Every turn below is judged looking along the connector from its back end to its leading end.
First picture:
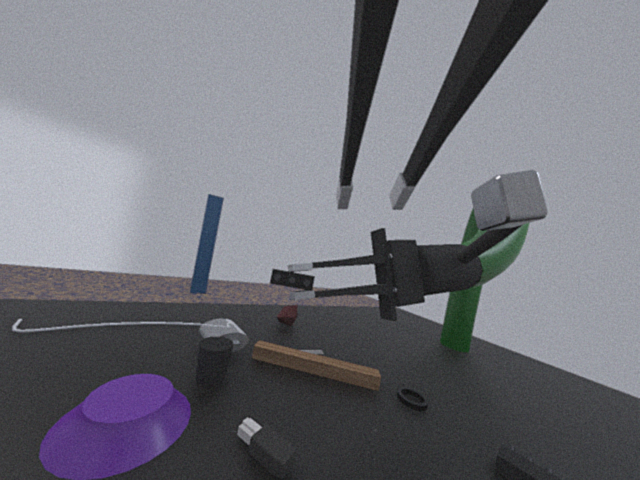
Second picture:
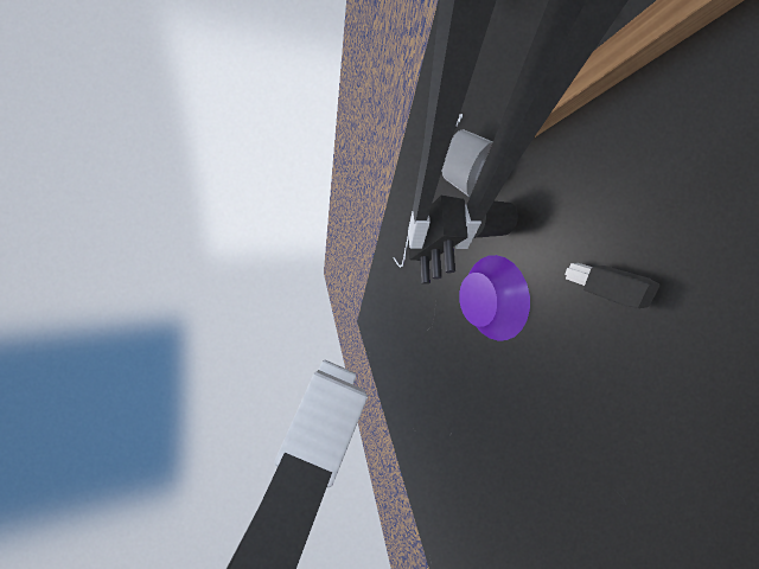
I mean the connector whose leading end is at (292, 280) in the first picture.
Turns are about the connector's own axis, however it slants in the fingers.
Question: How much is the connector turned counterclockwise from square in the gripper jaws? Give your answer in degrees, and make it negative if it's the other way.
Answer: 14.9
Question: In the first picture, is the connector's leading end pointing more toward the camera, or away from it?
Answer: toward
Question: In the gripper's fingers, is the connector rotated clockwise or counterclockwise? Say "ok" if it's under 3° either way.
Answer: counterclockwise
